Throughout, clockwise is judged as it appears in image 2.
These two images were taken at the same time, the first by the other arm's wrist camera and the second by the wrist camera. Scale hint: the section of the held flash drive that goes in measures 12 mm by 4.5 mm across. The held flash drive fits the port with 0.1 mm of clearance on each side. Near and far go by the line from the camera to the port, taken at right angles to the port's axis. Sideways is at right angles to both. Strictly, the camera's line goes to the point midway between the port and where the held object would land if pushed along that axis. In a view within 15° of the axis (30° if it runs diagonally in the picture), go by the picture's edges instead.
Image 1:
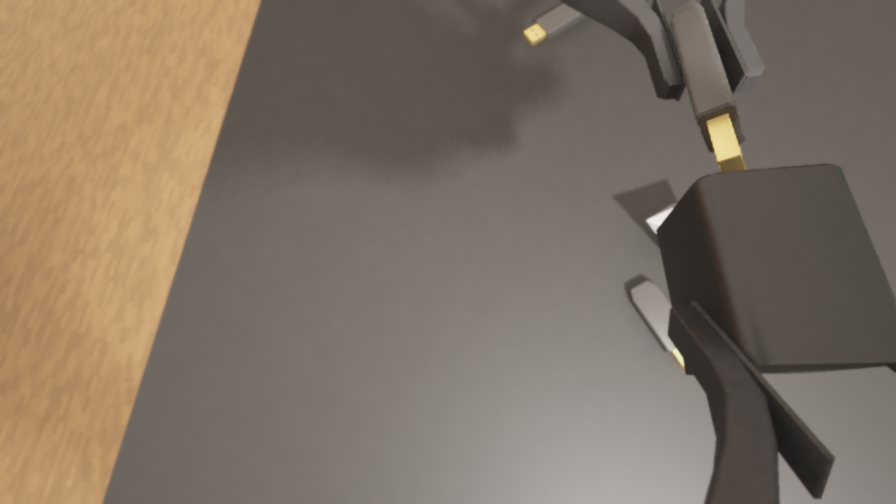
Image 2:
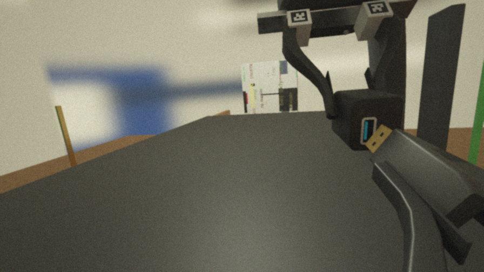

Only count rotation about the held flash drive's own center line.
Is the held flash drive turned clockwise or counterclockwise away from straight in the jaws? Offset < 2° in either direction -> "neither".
Clockwise
